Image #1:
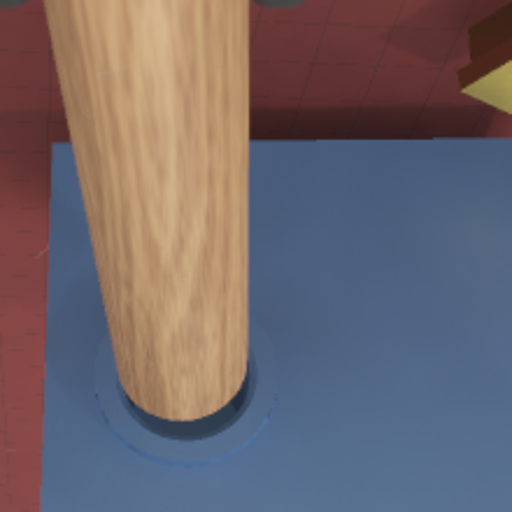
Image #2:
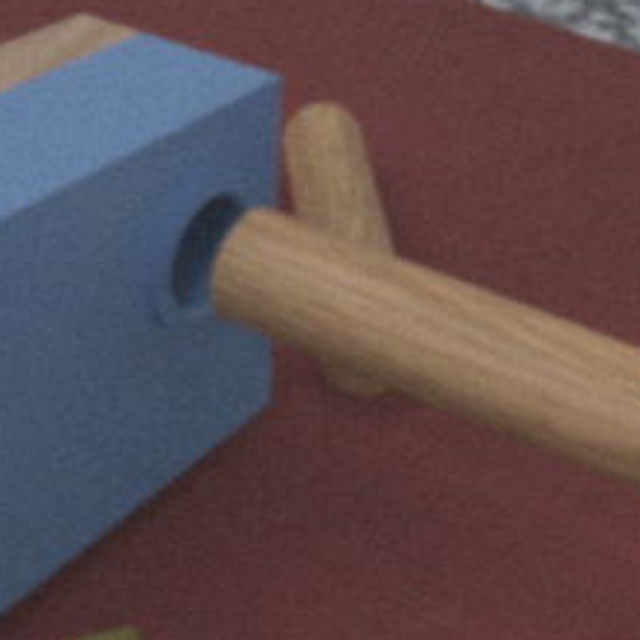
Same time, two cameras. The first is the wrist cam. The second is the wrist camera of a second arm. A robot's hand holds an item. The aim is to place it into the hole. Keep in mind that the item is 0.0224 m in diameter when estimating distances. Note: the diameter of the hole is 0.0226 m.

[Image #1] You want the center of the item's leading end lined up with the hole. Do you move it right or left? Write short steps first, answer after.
Tip at [181, 359], hole at [186, 372]
Gap along the axis ≈ 7.1 mm
Pushed straight in, it lands at [181, 374]
Its miss has a component of 4.6 px left
Scale that way ≈ 5.69 px/mm
Offset = 4.6 / 5.69 = 0.8 mm
Answer: Right
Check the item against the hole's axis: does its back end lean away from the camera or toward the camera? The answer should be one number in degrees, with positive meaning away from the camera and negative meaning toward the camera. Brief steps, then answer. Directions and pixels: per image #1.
If it were straight, the item would be seen about 22° from end-on
It's seen about 25° from end-on
Its back end leans 25 - 22 = 3° away from the camera, so its tip points toward the camera
Answer: 3
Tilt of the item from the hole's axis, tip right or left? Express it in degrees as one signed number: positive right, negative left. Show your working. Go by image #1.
Tip at [181, 359]
50 mm back along its center line: [167, 208]
If it were straight, that would be at [185, 225]
The difference has a component of 18.4 px left
At about 7.24 px/mm, that's 18.4 / 7.24 = 2.5 mm
Its back end leans asin(2.5 / 50) = 3° that way, so its tip points right
Answer: 3
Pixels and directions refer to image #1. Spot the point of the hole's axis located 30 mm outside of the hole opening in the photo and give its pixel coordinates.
[188, 303]
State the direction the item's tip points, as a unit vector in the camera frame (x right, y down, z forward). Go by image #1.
[0.07, 0.48, 0.87]
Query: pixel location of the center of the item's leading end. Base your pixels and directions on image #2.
[245, 263]
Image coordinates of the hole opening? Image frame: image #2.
[212, 254]
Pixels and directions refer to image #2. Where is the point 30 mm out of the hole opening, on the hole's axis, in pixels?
[343, 304]
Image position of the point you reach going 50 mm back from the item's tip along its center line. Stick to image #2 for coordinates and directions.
[479, 355]
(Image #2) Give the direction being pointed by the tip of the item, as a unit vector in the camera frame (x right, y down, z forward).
[-0.89, -0.30, 0.33]
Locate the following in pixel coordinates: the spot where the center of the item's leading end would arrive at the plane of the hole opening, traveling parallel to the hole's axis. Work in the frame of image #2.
[214, 251]
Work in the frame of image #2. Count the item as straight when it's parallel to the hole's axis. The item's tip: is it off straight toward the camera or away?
Toward, by 4°.
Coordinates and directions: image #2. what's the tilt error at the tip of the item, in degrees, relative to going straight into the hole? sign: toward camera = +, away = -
+4°
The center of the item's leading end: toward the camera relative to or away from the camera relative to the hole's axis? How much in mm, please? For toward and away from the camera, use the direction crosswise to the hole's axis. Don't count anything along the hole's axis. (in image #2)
Away, 0.5 mm
